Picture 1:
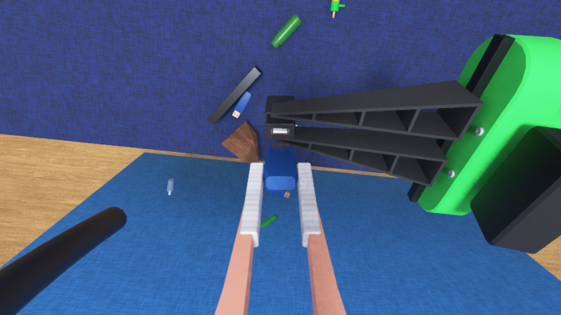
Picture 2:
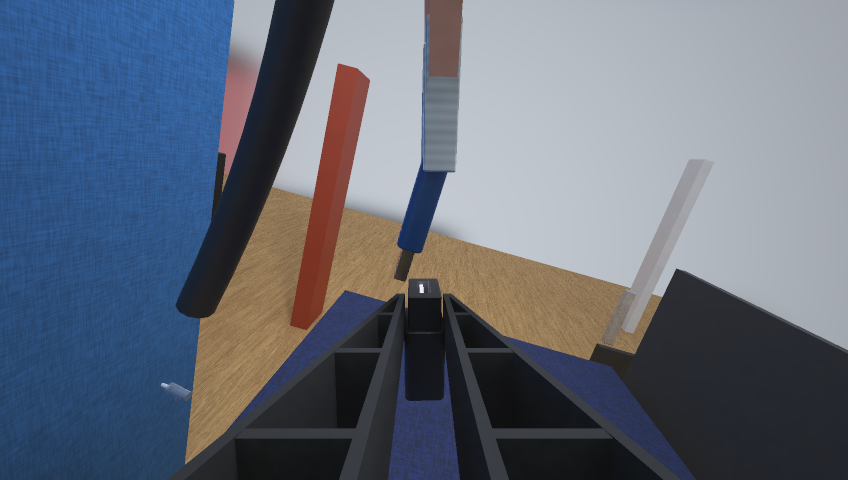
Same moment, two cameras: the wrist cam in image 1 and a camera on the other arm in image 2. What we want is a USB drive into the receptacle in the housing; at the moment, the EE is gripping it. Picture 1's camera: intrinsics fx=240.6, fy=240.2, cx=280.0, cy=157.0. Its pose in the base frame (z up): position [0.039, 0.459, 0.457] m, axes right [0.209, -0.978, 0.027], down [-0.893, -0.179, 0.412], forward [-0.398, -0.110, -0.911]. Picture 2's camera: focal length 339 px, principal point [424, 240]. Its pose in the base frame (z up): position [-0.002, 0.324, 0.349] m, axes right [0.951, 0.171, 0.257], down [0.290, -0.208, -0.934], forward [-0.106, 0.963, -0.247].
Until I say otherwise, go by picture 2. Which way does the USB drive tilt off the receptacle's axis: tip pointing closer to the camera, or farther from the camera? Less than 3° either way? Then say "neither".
neither

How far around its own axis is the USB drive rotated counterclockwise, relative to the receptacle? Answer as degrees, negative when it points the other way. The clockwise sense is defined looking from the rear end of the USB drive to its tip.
0

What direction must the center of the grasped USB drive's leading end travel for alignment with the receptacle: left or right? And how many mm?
Right, 9 mm

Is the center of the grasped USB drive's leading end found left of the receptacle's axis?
Yes

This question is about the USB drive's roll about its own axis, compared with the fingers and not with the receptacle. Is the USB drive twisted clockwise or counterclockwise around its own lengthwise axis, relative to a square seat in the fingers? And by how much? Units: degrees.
Clockwise, 1°

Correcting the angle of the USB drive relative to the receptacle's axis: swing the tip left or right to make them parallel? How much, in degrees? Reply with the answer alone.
Right, 17°

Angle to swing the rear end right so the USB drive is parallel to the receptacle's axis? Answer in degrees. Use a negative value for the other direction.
-17
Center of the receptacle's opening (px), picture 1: [280, 131]
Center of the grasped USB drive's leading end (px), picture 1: [280, 146]
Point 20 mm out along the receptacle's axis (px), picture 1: [279, 149]
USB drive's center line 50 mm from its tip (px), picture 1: [280, 179]
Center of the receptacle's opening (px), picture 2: [424, 286]
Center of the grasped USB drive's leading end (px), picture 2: [400, 274]
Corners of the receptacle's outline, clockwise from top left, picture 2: [417, 281], [429, 281], [431, 292], [418, 293]
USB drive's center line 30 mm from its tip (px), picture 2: [424, 198]
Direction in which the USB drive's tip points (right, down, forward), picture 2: [-0.30, 0.93, 0.22]
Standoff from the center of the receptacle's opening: 5 mm
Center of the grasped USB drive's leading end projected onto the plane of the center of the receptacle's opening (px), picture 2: [400, 287]
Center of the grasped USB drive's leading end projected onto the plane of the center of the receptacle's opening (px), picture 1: [280, 142]
